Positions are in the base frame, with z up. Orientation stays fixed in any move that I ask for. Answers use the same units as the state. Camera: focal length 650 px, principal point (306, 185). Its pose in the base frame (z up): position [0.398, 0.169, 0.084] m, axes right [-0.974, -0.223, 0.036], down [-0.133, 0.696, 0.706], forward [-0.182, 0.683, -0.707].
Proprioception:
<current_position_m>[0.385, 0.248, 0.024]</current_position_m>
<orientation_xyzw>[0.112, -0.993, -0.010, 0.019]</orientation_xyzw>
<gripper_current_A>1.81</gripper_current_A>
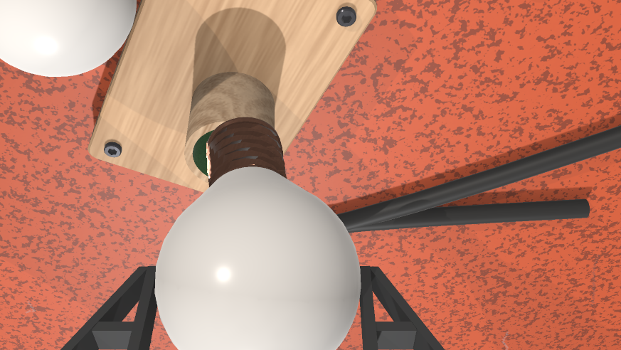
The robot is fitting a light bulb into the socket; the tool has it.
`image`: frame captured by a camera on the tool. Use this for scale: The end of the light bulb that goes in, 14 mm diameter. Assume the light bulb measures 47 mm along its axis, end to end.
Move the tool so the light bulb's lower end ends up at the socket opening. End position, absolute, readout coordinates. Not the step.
[0.386, 0.261, 0.013]
